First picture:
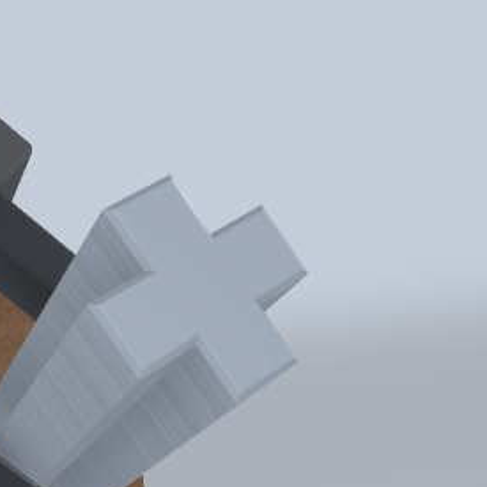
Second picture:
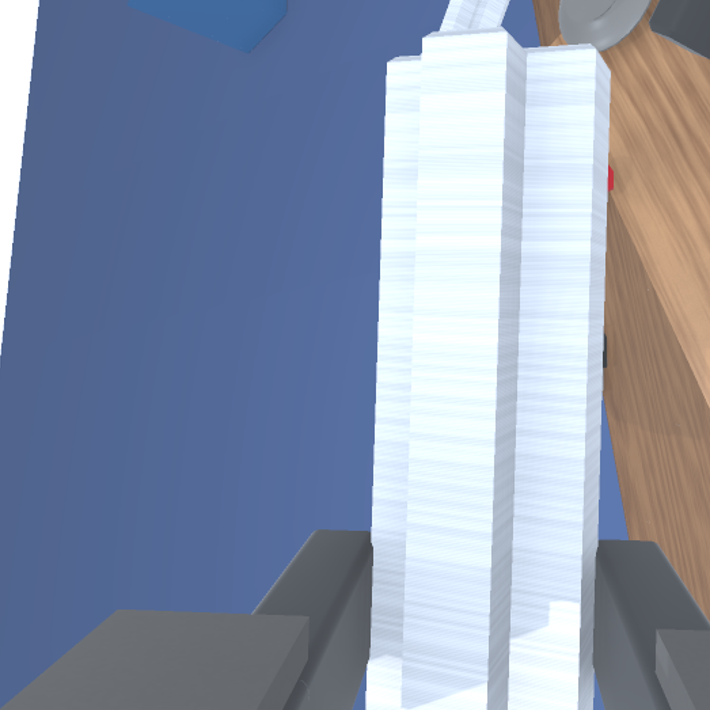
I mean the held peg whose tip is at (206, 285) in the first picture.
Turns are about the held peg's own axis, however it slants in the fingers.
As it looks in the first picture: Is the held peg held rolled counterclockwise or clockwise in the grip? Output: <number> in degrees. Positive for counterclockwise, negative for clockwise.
-17.8

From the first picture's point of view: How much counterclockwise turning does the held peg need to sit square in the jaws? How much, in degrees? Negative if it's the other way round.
+17.8
